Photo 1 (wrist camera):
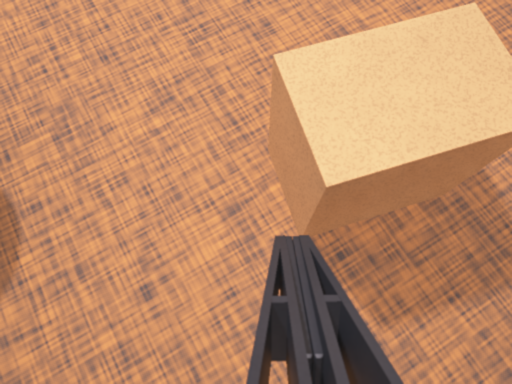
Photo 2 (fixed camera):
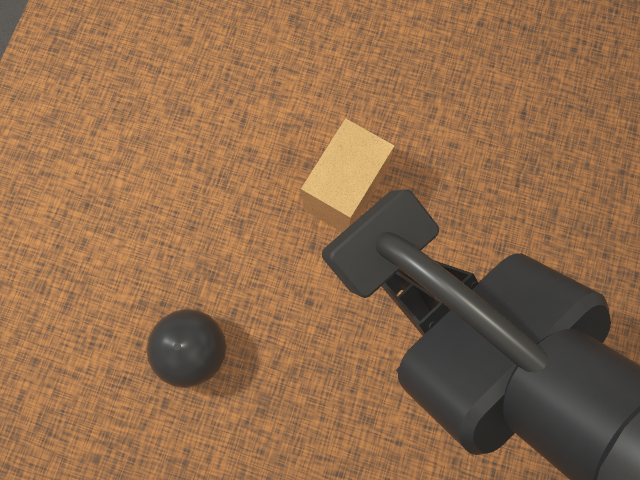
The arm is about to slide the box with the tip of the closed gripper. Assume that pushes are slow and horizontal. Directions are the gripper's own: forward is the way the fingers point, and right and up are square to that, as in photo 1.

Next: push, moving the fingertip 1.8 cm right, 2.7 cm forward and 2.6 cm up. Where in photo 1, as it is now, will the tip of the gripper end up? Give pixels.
(339, 136)

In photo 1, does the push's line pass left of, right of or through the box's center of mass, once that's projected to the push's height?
Left of it

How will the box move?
It slides, and turns clockwise by about 25° (seen from above).

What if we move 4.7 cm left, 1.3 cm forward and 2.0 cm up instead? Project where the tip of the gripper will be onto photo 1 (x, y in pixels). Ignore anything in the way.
(133, 174)

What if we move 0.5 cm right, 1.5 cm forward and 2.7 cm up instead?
(305, 146)
